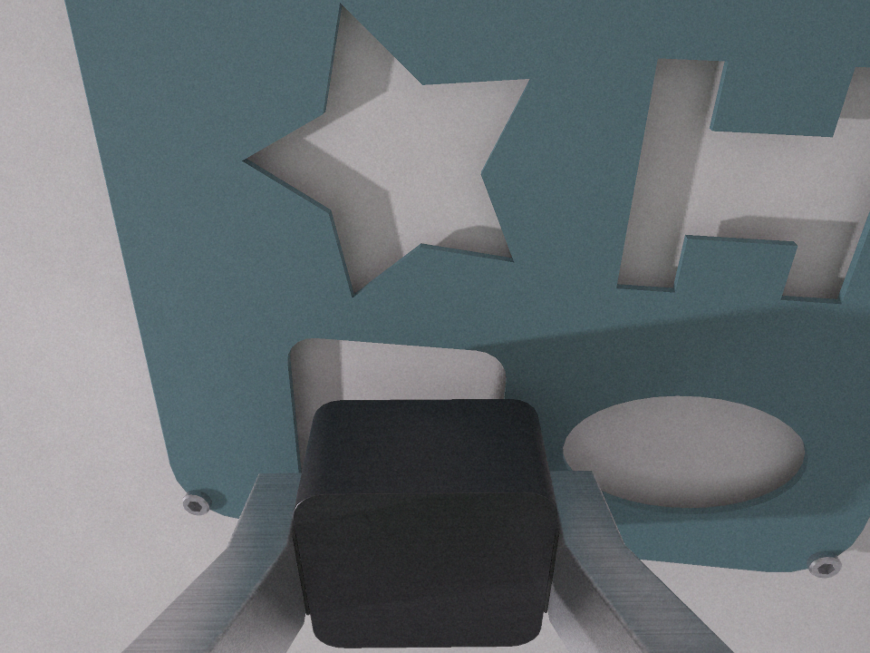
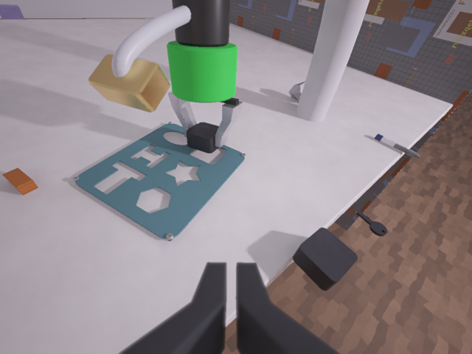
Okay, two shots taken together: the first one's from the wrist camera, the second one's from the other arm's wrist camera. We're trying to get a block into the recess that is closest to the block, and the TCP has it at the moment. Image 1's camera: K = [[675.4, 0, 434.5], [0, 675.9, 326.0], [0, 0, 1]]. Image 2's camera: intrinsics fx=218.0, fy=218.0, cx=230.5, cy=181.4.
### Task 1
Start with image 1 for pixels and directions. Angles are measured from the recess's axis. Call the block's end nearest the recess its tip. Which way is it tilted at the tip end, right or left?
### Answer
left

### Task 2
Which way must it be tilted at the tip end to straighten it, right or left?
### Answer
right

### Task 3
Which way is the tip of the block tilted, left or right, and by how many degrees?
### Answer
Left, 7 degrees

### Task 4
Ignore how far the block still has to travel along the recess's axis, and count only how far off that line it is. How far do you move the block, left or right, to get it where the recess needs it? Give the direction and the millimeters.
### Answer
8.4 mm left

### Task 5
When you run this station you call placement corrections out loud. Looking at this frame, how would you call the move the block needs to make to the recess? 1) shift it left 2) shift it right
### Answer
1

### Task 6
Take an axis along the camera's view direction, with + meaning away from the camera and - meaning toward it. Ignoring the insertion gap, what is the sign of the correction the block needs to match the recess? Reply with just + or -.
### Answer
-

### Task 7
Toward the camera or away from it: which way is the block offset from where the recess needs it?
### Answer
Away

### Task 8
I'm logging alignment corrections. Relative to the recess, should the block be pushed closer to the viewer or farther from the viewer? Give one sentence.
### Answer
It should be pushed closer to the viewer.

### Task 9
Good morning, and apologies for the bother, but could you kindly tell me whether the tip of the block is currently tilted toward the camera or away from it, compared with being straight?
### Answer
Toward

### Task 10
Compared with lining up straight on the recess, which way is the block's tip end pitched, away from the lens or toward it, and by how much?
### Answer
Toward the lens, 3°

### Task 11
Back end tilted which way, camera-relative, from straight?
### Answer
Away from the camera.
